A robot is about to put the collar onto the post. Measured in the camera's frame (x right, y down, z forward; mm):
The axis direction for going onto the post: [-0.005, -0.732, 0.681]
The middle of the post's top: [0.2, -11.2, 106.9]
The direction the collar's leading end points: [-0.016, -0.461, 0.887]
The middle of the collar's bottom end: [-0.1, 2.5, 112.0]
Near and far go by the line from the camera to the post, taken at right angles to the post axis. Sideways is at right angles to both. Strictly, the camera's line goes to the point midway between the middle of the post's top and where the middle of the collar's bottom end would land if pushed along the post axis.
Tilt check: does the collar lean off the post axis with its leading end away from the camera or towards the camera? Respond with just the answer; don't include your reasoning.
Away

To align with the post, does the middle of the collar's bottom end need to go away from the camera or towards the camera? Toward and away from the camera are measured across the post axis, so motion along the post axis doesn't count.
Towards

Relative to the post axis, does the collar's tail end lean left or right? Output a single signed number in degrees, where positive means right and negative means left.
1
